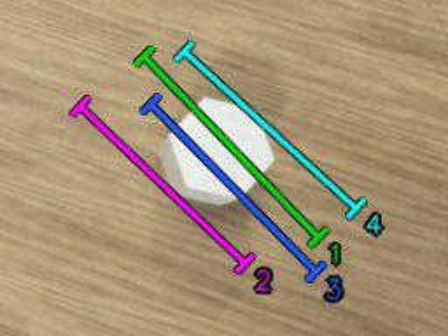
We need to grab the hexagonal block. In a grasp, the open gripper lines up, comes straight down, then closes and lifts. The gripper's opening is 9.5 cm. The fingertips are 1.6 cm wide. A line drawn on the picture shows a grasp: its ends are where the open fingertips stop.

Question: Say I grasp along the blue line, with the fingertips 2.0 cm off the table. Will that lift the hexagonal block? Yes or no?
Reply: Yes
